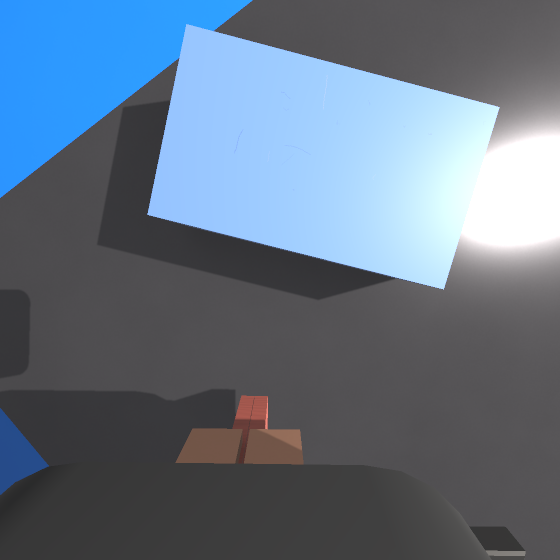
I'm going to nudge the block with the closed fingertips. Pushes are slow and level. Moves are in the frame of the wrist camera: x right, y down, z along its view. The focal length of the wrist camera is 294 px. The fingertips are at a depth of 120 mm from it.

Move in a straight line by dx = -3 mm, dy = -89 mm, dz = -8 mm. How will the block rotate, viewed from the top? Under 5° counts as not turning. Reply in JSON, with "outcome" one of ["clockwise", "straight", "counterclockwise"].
{"outcome": "clockwise"}

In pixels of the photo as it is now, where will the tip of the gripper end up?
(243, 191)

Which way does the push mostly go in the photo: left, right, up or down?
up

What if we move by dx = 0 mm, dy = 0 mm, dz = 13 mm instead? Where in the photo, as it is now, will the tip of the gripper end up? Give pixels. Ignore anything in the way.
(257, 404)

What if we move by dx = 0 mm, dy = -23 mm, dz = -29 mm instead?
(246, 388)

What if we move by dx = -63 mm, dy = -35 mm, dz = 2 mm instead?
(101, 331)
